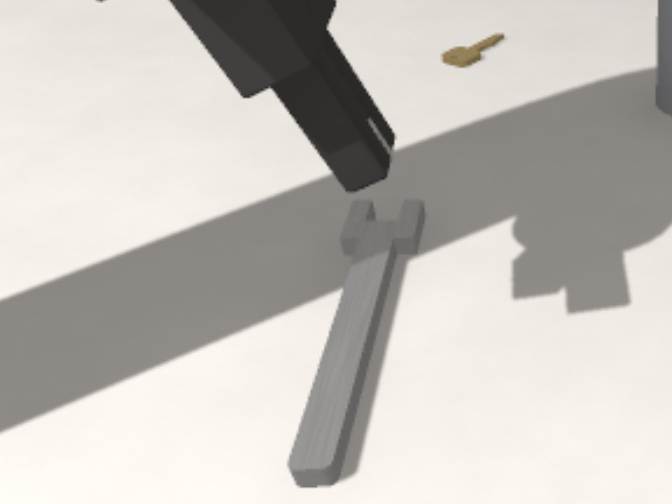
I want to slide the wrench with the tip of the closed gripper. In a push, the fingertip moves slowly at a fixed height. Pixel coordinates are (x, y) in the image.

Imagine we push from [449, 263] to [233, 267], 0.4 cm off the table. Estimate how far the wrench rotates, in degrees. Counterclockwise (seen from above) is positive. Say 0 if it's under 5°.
43
